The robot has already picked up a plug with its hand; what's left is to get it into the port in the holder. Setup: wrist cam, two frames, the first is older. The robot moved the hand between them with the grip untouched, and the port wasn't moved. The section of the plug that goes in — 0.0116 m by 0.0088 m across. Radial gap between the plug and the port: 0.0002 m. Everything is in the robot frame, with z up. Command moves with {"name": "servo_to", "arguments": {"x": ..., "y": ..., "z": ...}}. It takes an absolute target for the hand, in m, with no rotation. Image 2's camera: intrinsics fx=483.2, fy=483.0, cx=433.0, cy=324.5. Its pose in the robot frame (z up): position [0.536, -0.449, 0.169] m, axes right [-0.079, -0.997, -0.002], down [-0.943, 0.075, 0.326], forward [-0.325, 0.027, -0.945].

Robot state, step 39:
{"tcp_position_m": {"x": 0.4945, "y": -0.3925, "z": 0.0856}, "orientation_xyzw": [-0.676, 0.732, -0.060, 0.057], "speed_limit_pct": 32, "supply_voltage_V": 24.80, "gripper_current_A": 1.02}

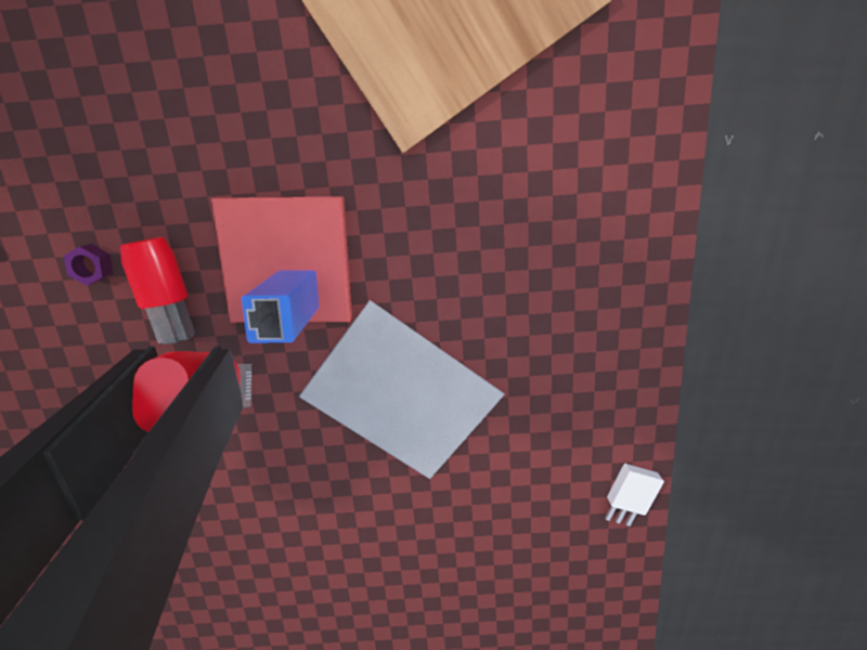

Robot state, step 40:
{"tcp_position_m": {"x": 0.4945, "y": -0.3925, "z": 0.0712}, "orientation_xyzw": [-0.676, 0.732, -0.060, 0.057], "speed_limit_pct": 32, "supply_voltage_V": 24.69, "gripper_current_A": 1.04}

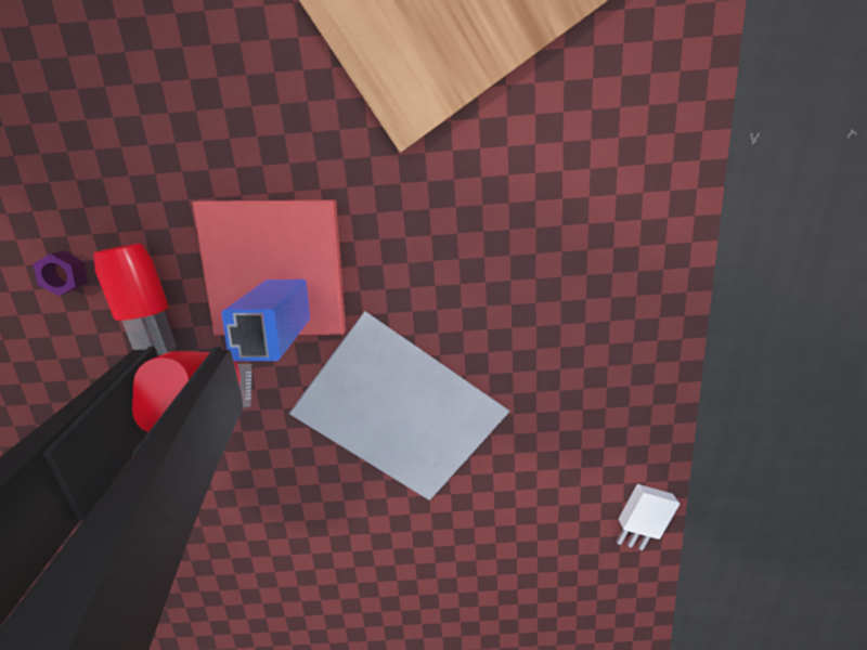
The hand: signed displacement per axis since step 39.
{"x": 0.0000, "y": 0.0000, "z": -0.0144}
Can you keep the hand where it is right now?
{"name": "servo_to", "arguments": {"x": 0.4945, "y": -0.3925, "z": 0.0712}}
